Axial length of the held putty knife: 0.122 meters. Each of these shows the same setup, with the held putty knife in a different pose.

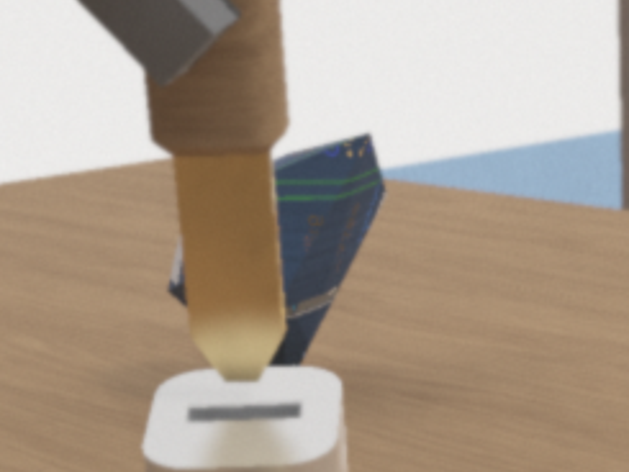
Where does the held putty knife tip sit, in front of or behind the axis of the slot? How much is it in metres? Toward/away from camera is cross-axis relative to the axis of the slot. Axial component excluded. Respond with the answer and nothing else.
behind, 0.0052 m
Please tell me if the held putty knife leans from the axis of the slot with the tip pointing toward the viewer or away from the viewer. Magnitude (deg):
0.0 deg
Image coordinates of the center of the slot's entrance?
[242, 411]

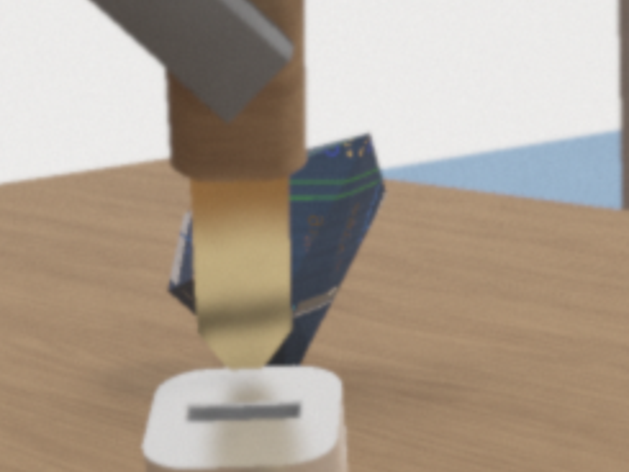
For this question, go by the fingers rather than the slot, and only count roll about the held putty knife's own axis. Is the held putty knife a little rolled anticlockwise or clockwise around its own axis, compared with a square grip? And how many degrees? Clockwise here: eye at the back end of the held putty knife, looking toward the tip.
anticlockwise, 5.6 deg
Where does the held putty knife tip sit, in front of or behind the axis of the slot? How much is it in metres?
behind, 0.0122 m
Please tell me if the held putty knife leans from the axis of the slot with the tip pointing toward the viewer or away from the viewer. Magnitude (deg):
away, 13.8 deg
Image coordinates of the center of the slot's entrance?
[242, 411]
